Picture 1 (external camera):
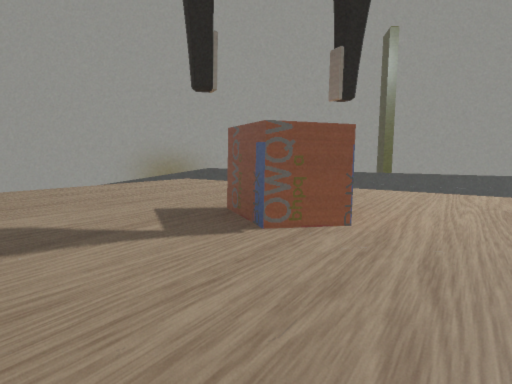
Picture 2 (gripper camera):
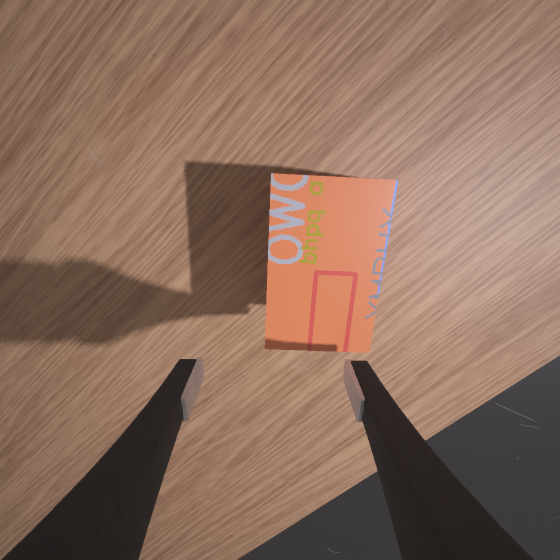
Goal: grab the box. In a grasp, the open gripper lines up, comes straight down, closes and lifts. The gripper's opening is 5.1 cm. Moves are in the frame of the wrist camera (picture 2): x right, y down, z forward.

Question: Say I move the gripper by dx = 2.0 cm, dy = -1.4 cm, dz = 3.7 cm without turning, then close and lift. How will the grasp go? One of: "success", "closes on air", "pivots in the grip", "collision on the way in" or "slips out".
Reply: success

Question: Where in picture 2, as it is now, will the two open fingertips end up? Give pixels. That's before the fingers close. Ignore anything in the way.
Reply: (262, 315) and (367, 316)

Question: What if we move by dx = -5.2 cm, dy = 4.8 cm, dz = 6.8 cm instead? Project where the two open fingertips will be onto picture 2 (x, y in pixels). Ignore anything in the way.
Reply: (143, 416) and (231, 416)

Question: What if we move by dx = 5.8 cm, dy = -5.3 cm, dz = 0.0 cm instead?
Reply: (362, 221) and (501, 224)

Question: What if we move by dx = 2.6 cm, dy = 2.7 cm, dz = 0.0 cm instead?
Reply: (276, 441) and (415, 442)
